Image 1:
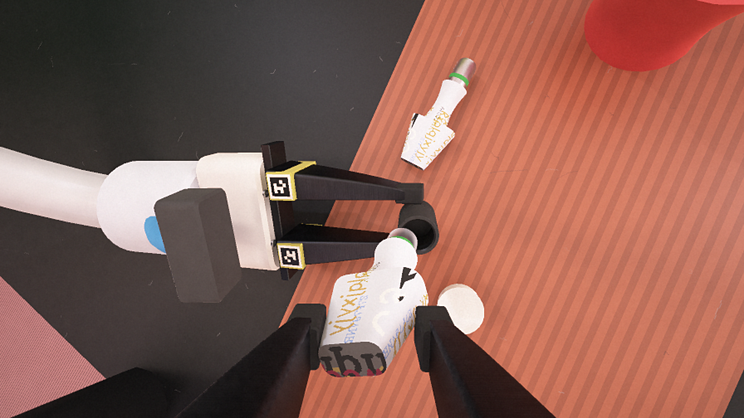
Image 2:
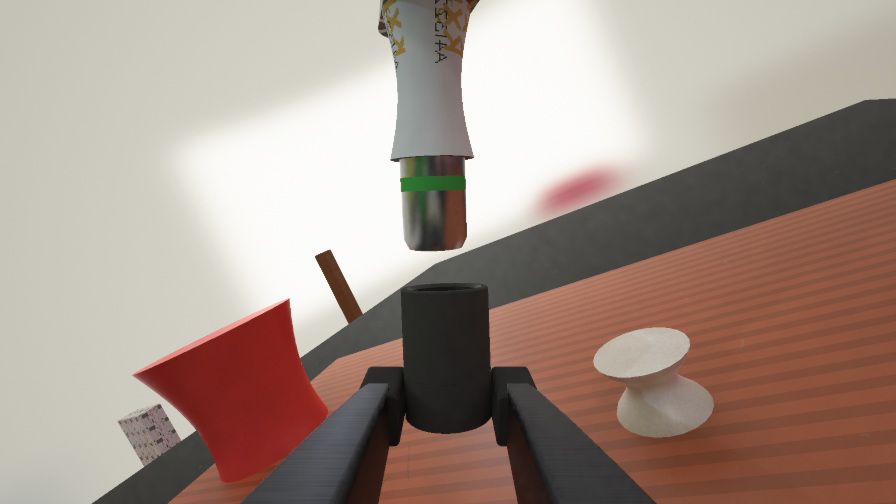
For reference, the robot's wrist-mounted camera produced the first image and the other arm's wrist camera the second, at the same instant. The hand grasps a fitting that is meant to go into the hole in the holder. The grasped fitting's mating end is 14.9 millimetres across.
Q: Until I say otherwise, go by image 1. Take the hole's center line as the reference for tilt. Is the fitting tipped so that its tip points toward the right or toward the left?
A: Its tip points toward the right.

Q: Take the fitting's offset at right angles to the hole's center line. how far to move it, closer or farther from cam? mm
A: farther, 1 mm

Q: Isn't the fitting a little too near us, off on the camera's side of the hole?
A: Yes

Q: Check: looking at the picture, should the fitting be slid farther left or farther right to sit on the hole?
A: Farther right

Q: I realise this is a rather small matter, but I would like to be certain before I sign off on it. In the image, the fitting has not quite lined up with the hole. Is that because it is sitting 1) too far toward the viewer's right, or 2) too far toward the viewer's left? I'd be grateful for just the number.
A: 2
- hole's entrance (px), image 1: x=417, y=235
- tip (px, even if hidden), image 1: x=403, y=240
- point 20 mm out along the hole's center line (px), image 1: x=418, y=251
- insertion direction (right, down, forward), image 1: [0.12, -0.30, 0.95]
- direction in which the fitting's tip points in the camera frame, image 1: [0.25, -0.29, 0.92]
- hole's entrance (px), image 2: x=444, y=286
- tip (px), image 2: x=435, y=247
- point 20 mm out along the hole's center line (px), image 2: x=441, y=207
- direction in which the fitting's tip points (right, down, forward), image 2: [0.03, 0.99, 0.15]
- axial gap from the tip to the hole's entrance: 10 mm
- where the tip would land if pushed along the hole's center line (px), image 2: x=437, y=290
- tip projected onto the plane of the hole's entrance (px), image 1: x=403, y=233
